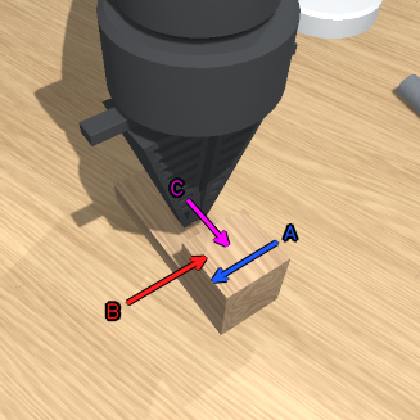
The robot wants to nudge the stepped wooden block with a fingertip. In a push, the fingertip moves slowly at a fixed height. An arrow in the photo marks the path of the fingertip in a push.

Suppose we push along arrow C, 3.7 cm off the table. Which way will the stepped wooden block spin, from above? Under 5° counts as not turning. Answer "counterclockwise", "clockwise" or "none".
none
